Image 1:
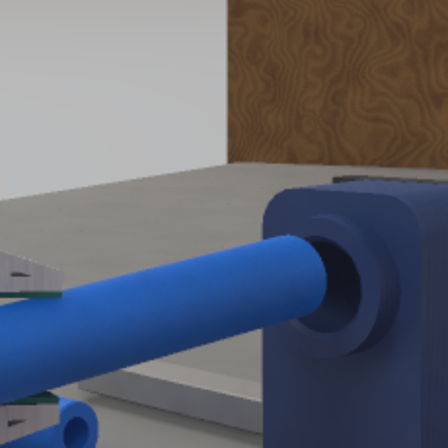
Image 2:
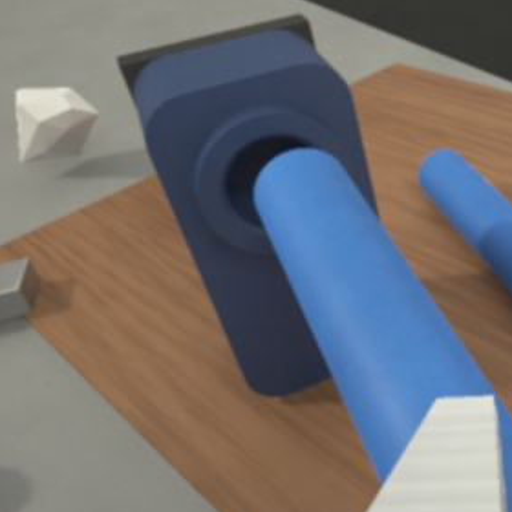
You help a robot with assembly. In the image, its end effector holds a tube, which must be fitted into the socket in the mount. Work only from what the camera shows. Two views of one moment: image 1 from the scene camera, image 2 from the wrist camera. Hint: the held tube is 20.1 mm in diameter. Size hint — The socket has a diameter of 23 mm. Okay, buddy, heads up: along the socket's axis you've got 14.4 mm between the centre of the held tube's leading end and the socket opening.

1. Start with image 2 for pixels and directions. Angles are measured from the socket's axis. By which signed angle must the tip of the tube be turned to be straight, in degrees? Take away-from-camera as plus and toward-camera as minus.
+4°

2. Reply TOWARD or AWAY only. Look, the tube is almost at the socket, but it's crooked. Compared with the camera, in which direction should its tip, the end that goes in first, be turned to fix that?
AWAY

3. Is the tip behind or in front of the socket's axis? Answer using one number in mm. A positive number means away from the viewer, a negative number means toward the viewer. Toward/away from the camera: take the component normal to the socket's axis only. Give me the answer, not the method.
-4.1

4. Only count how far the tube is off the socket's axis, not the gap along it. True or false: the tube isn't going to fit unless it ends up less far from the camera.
False

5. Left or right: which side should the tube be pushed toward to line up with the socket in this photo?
left

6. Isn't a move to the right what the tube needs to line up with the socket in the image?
No
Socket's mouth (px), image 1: (318, 287)
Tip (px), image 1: (291, 276)
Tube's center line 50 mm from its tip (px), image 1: (152, 313)
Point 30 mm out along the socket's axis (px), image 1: (240, 301)
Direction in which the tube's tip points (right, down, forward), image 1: [0.79, -0.14, 0.59]
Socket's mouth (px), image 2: (279, 187)
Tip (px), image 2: (302, 191)
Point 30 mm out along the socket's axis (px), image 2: (314, 249)
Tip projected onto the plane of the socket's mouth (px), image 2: (286, 165)
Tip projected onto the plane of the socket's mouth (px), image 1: (328, 269)
